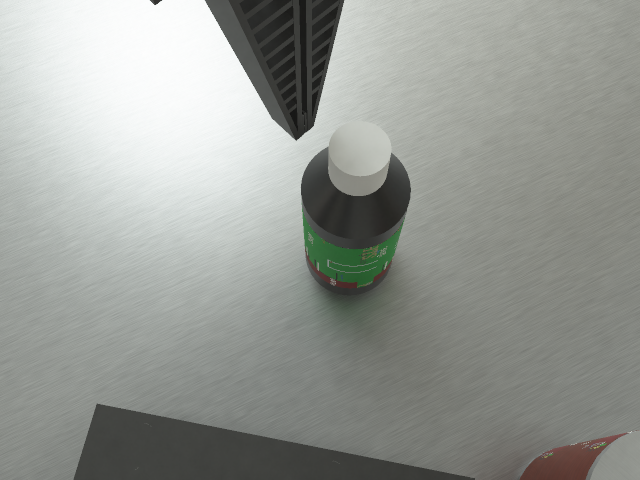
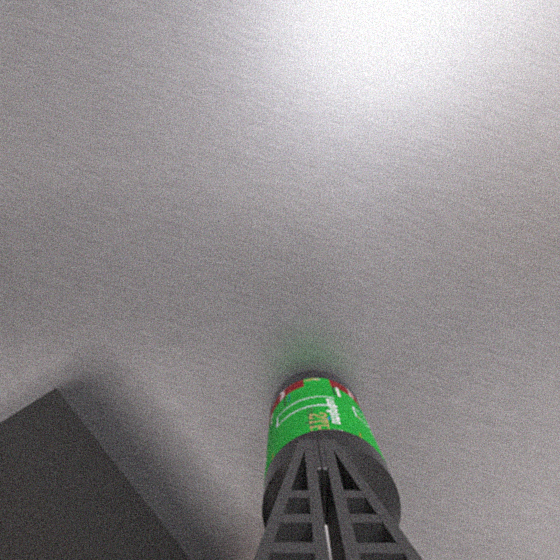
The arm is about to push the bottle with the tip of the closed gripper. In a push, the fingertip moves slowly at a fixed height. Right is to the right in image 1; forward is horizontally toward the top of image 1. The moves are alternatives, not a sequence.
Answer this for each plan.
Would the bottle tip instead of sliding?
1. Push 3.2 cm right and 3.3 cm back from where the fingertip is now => Yes
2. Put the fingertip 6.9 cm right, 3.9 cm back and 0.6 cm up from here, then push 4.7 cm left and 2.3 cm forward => Yes
